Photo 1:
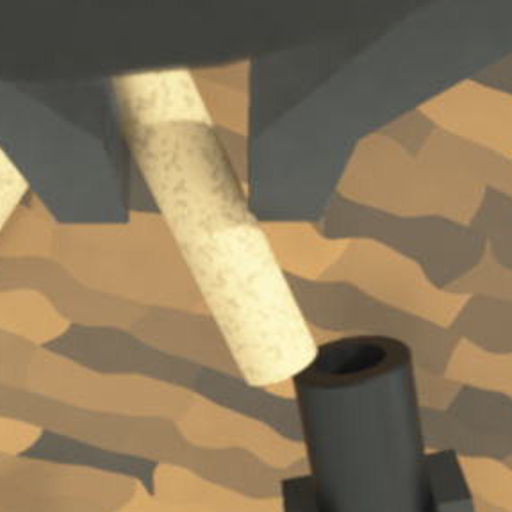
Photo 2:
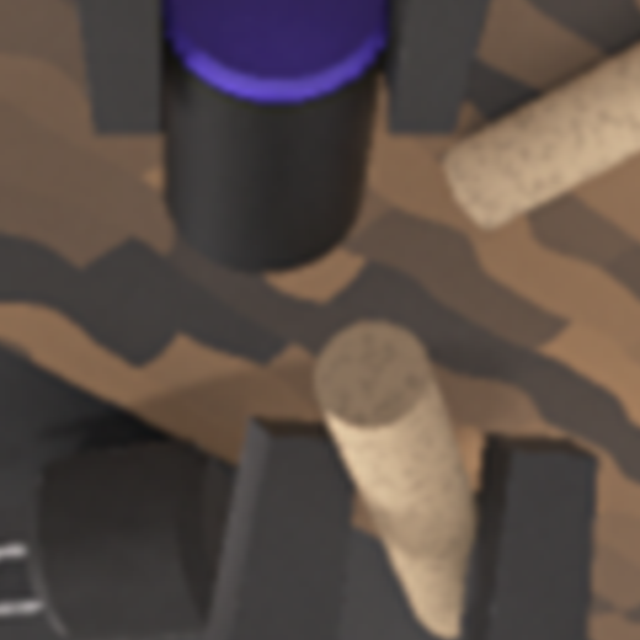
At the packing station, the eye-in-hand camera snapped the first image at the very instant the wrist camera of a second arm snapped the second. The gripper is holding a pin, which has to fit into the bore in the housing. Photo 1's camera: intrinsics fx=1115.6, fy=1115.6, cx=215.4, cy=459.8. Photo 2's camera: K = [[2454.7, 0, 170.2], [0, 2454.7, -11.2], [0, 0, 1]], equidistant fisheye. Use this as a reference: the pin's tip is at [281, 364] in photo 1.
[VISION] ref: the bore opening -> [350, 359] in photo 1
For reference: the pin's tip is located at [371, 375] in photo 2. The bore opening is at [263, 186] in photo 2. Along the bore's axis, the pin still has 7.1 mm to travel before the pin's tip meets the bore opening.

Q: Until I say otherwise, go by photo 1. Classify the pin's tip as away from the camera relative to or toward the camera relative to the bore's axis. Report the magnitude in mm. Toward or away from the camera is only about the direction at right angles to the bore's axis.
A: 14 mm toward

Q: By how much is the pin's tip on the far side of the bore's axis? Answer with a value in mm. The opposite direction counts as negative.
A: -14

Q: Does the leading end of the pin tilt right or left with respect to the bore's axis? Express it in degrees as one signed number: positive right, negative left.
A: 13.2
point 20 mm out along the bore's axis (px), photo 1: [326, 220]
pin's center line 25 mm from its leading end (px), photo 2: [414, 480]
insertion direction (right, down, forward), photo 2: [0.00, -0.54, -0.84]
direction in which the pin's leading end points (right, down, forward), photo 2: [-0.23, -0.53, -0.82]
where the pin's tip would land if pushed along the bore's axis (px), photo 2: [378, 340]
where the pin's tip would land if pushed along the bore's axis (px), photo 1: [291, 414]

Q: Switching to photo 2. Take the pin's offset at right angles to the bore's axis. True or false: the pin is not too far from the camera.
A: True

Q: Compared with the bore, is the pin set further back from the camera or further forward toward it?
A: Further forward

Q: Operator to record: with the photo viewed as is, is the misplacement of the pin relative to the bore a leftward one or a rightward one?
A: Rightward

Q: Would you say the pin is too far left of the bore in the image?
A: No
